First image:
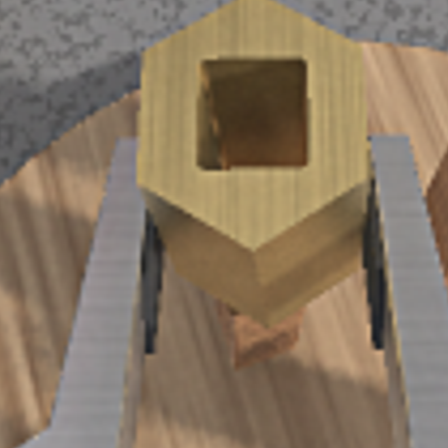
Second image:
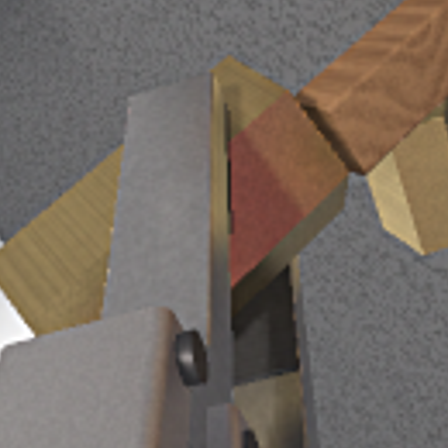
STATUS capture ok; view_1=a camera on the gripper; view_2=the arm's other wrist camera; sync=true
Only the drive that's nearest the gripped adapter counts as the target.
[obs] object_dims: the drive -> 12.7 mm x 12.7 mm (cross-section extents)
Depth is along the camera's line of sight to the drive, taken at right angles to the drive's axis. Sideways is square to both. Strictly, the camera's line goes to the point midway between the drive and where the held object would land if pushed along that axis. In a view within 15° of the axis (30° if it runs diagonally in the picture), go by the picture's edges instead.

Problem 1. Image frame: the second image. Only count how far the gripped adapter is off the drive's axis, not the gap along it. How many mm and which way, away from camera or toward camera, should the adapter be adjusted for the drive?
2.7 mm toward the camera.
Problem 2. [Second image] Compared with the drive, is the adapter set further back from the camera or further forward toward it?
Further back
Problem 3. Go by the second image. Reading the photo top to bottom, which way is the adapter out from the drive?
Toward the top
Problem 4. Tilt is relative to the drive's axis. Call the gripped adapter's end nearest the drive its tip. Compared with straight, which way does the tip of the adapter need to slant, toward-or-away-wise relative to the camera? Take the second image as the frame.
Away from the camera
